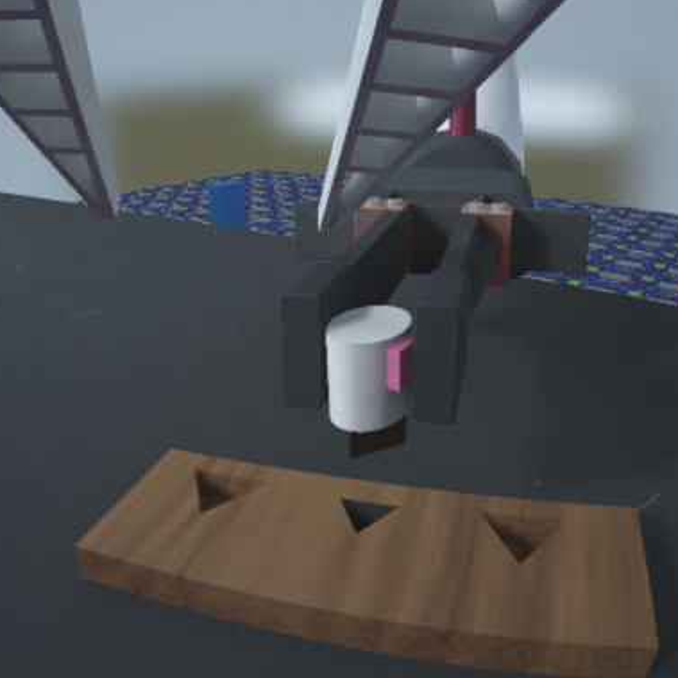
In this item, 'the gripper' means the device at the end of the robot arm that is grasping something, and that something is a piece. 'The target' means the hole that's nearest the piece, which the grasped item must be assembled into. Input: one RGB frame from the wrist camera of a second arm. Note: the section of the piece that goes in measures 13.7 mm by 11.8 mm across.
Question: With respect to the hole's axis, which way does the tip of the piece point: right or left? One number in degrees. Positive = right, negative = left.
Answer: 2
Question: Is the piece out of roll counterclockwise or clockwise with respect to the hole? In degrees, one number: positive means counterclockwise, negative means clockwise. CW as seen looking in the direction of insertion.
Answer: -21
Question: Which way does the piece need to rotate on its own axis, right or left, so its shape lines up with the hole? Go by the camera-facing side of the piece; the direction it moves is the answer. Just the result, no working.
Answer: Right
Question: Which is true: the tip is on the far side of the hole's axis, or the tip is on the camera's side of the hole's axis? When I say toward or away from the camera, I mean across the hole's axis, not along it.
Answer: Camera's side
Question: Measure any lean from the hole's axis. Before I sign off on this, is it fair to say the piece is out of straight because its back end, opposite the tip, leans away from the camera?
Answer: No
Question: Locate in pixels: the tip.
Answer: (370,443)
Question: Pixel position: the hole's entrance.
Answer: (365,512)
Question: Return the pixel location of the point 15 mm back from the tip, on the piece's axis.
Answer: (370,384)
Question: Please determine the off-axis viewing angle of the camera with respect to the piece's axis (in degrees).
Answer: 56
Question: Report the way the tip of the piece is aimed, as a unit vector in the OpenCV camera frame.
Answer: [0.08, 0.94, 0.33]
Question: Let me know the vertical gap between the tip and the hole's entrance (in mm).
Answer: 29
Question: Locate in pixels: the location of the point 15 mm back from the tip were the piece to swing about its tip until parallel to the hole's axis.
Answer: (372,382)
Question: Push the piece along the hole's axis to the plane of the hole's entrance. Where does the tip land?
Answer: (367,544)
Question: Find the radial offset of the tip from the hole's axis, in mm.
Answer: 14
